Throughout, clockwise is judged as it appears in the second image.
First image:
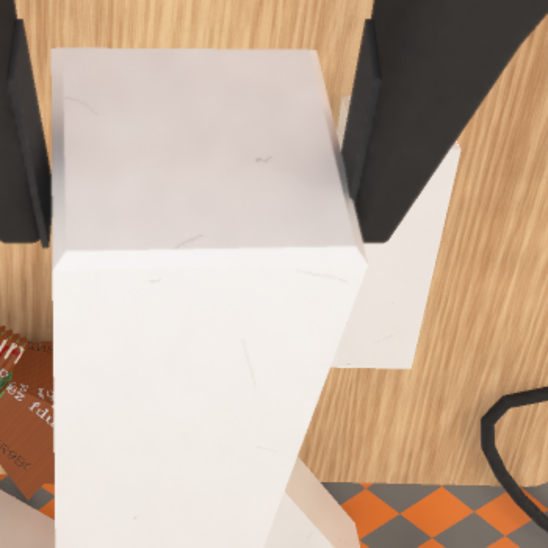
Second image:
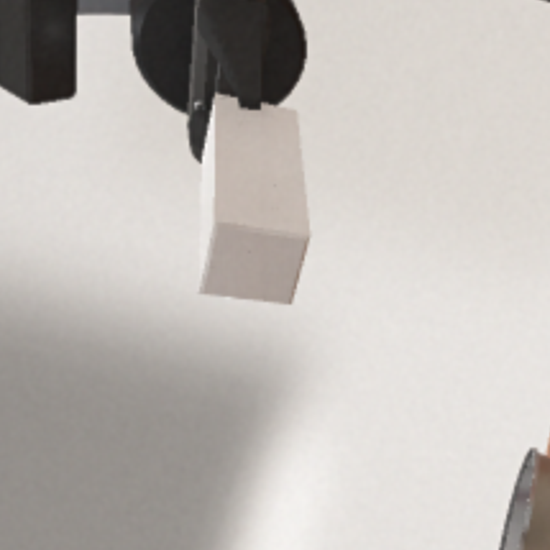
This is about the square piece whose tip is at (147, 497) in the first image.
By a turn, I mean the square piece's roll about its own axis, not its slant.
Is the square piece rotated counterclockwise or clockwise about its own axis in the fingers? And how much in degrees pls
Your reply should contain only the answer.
clockwise, 5 degrees
